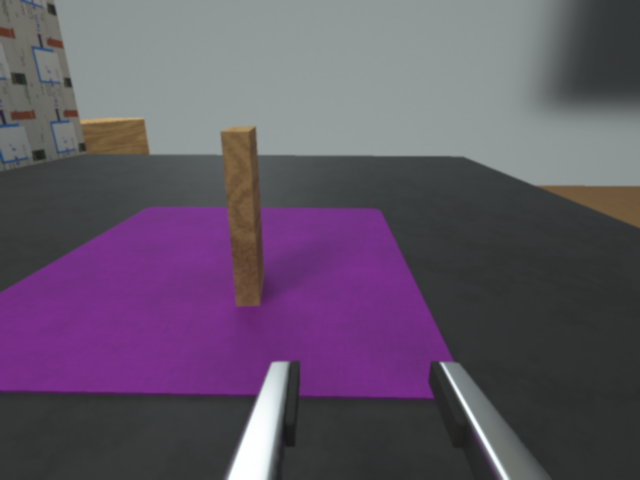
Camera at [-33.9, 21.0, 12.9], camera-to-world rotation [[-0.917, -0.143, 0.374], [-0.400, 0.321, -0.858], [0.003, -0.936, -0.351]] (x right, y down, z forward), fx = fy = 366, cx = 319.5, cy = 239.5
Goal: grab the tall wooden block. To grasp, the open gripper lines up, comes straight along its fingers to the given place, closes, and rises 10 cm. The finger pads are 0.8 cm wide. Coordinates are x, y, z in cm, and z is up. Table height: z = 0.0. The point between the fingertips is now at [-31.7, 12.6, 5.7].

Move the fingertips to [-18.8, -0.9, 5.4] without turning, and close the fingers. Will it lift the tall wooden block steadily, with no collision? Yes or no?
Yes

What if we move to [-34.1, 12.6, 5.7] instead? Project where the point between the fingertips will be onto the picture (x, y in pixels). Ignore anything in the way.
[452, 395]

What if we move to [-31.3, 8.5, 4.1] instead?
[383, 334]

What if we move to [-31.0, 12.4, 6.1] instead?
[343, 347]

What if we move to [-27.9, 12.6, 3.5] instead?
[255, 391]

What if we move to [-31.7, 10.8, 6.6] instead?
[382, 310]

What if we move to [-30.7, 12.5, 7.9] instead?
[335, 294]

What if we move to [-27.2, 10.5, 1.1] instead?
[273, 395]

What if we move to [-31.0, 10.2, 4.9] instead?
[363, 340]
